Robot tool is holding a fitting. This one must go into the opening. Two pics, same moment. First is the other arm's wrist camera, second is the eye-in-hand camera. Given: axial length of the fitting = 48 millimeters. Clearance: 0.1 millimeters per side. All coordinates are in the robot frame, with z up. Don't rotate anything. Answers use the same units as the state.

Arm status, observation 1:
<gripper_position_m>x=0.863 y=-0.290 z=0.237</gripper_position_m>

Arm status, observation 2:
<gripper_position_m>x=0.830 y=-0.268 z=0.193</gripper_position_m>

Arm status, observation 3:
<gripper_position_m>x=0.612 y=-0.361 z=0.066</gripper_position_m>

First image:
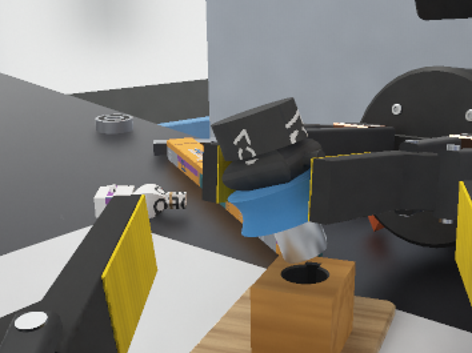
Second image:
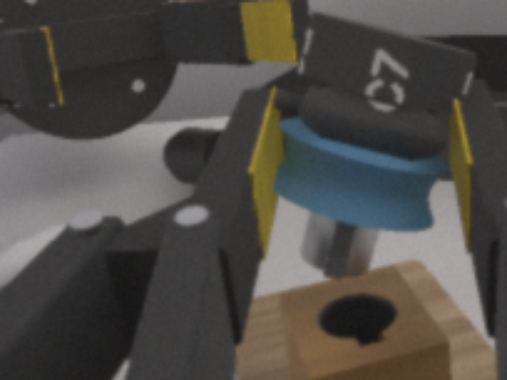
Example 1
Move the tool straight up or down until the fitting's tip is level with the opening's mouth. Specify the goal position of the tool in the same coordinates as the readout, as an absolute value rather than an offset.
x=0.612 y=-0.361 z=0.056
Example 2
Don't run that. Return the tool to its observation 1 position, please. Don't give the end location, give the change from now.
x=0.251 y=0.071 z=0.171
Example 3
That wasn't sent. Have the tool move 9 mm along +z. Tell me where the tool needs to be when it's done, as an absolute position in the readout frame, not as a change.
x=0.612 y=-0.361 z=0.075
